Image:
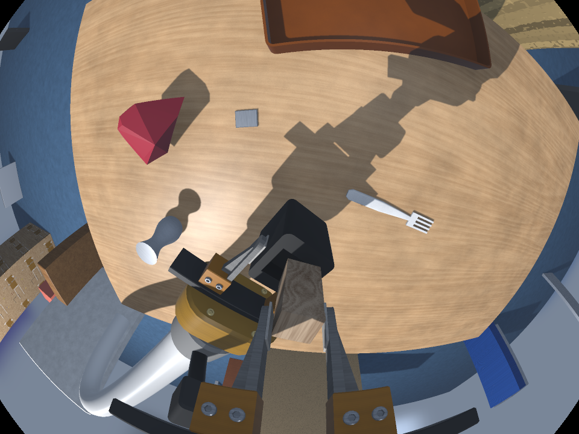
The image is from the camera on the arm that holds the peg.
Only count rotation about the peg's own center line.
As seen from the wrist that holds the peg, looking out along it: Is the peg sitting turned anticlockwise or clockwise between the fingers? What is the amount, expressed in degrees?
Clockwise, 17.0 deg
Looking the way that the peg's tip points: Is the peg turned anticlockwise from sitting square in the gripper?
No
